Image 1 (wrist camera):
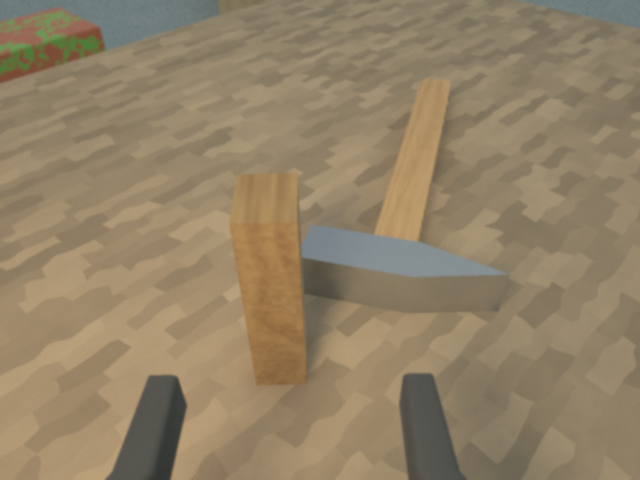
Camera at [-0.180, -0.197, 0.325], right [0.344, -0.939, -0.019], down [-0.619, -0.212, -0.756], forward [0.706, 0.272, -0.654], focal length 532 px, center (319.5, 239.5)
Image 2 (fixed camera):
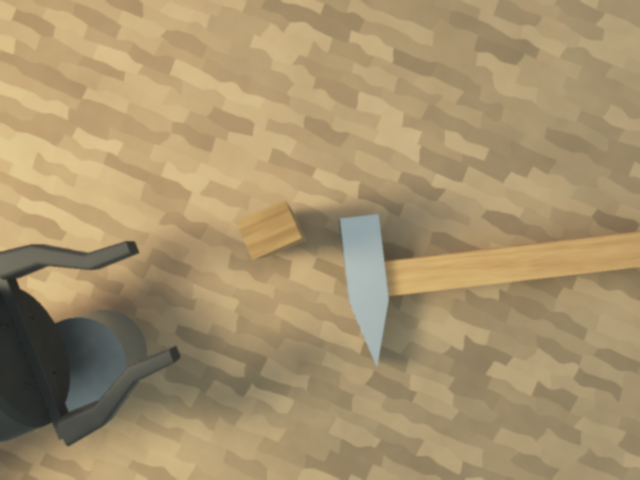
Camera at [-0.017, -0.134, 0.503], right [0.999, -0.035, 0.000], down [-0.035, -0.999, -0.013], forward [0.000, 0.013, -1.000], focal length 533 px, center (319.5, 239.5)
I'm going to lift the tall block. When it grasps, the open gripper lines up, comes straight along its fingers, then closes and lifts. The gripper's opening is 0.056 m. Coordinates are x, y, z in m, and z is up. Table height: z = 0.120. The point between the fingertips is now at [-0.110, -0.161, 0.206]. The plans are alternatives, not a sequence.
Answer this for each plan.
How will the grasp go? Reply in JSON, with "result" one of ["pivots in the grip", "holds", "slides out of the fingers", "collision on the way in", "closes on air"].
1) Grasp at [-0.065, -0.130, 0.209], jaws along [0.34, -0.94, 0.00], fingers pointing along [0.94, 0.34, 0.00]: {"result": "closes on air"}
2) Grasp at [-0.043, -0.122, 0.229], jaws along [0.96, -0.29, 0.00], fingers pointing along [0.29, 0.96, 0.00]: {"result": "closes on air"}
